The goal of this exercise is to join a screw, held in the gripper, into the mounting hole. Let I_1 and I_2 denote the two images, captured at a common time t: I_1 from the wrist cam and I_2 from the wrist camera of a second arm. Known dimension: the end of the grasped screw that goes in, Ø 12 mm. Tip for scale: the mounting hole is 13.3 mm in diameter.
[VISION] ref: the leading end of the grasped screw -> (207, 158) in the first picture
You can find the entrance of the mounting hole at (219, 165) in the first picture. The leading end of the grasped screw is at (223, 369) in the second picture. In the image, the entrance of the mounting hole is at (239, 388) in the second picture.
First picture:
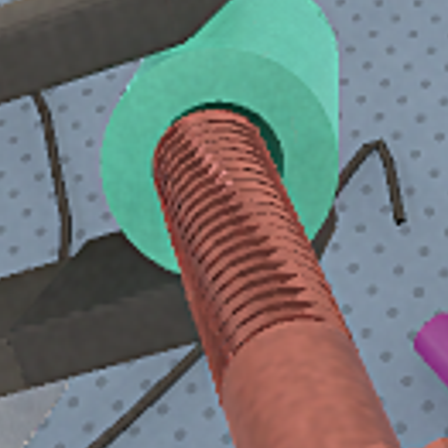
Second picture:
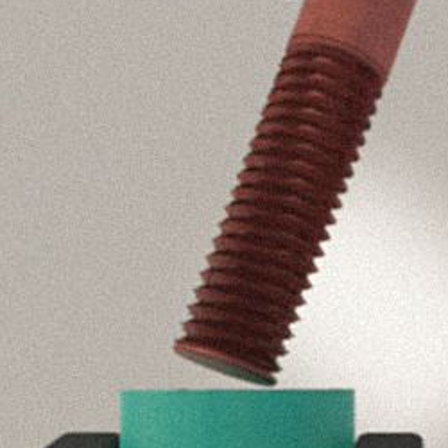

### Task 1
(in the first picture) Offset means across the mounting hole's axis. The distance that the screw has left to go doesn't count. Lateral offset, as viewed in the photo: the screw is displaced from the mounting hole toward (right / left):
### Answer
Left
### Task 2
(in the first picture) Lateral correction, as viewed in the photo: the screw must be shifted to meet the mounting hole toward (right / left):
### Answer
Right
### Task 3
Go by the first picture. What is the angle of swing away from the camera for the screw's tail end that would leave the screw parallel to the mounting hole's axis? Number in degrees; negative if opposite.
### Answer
-9.6
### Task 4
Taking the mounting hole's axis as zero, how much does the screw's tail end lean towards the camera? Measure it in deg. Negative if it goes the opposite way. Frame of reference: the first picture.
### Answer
-9.6
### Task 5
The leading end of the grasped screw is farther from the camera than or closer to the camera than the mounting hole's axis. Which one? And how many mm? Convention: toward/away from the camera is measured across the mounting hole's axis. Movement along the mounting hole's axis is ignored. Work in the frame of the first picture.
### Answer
0.9 mm closer
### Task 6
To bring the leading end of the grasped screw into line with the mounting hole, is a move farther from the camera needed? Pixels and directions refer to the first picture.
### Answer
yes
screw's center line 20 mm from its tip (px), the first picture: (249, 270)
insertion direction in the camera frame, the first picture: [0.01, -0.09, 1.00]
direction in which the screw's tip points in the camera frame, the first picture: [-0.26, -0.32, 0.91]
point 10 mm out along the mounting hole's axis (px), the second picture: (239, 294)
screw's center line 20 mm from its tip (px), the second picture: (287, 196)
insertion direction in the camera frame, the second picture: [0.01, 1.00, 0.00]
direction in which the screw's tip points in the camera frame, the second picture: [-0.31, 0.94, -0.16]
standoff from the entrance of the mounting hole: 2.1 mm
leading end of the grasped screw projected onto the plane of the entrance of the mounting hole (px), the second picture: (223, 389)
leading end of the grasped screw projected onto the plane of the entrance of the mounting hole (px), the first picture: (209, 153)
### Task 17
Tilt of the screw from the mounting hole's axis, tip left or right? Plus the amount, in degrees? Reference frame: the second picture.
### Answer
20.2° left
